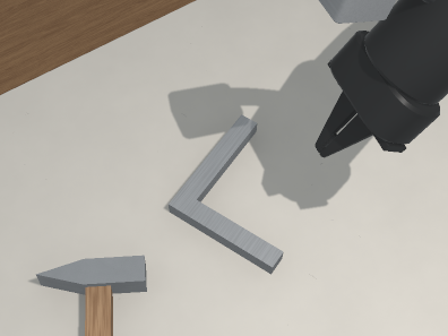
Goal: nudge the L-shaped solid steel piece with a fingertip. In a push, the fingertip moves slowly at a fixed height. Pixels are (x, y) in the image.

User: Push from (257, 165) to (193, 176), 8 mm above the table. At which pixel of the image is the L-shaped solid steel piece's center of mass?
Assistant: (222, 195)

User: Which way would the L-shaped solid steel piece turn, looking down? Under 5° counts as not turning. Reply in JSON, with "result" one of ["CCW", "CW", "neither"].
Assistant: {"result": "CCW"}
